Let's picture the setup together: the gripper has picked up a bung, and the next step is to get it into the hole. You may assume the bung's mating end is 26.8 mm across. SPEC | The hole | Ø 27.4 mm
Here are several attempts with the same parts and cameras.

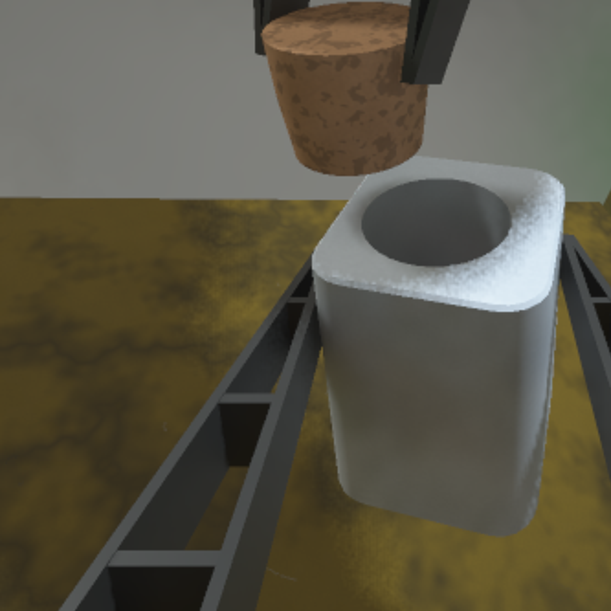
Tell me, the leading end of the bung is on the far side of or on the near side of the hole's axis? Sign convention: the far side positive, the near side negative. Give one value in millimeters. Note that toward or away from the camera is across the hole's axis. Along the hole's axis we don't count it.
8.6

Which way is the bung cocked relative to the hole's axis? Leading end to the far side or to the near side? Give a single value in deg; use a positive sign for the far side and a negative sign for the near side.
1
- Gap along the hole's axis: 12.1 mm

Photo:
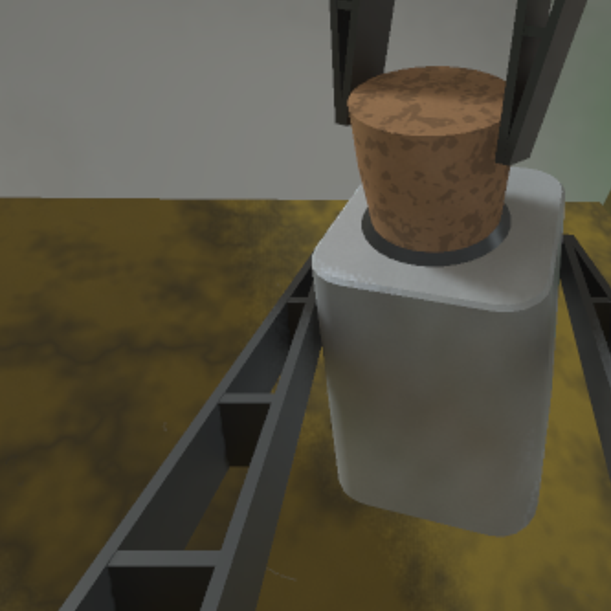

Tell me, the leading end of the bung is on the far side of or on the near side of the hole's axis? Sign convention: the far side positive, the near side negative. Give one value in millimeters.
0.0

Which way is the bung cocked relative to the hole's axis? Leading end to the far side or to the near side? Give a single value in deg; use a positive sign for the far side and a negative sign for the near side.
0
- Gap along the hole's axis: 1.5 mm

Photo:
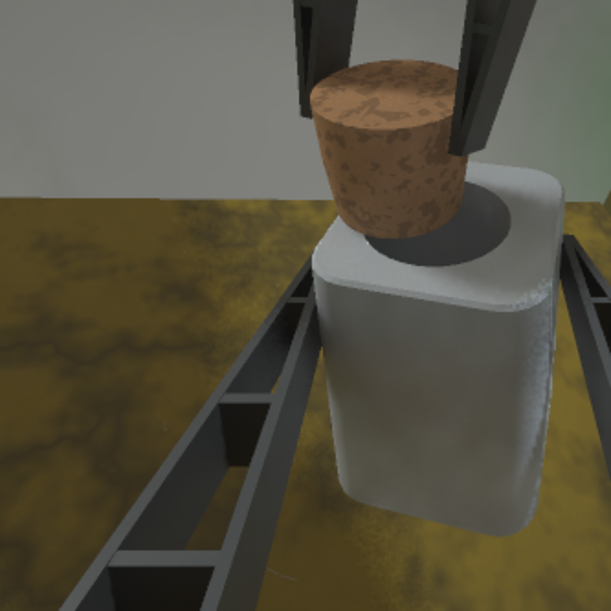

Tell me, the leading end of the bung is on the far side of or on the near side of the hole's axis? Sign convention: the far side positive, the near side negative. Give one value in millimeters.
5.5

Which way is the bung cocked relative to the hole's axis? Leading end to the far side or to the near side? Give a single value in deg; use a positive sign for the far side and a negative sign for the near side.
2
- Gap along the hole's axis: 0.8 mm

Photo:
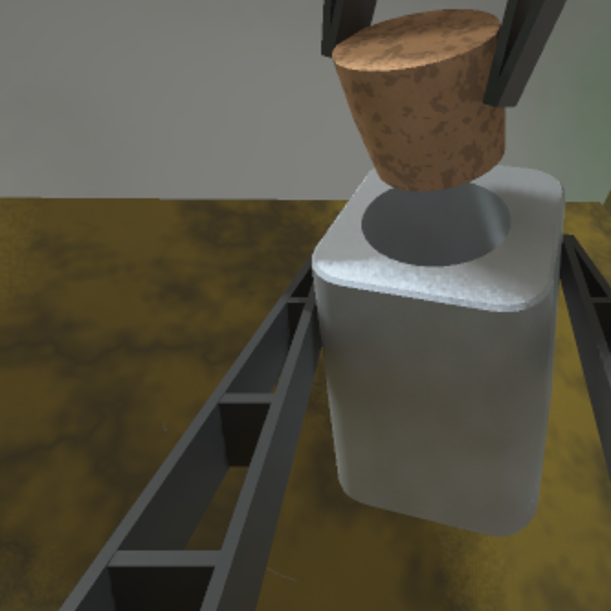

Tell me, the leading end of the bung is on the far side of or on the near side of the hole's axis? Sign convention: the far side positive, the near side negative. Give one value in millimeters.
3.3

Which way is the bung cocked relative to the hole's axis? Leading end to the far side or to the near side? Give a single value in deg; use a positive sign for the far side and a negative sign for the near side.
0
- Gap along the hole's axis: 11.3 mm

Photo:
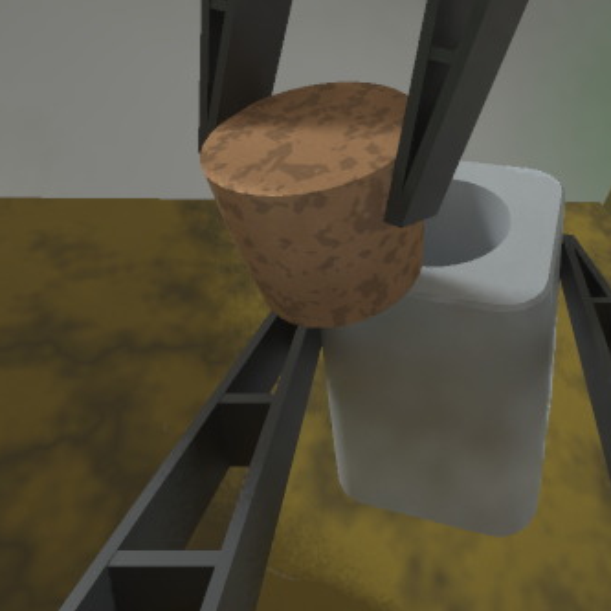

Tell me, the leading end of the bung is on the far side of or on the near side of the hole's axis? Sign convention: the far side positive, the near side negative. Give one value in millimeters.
-20.2

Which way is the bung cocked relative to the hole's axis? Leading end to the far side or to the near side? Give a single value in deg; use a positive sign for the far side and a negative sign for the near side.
3
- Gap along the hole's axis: 7.3 mm

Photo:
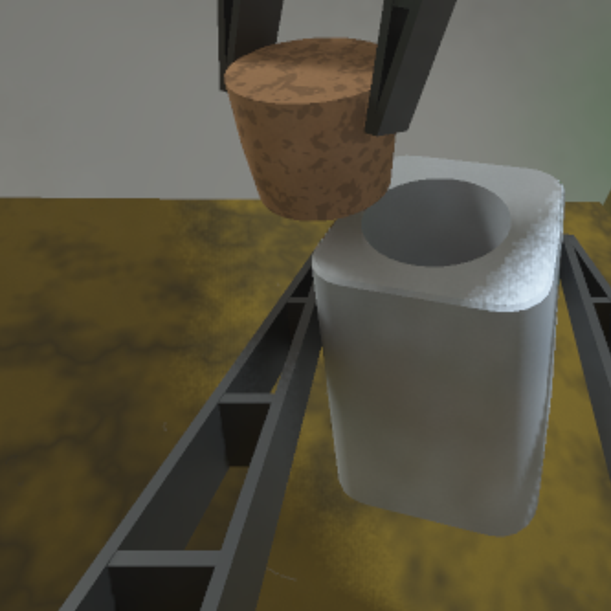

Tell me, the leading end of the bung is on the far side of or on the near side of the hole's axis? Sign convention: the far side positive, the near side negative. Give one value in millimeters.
4.9

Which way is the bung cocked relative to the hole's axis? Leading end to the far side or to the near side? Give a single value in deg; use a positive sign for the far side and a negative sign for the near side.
1
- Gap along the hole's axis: 6.6 mm
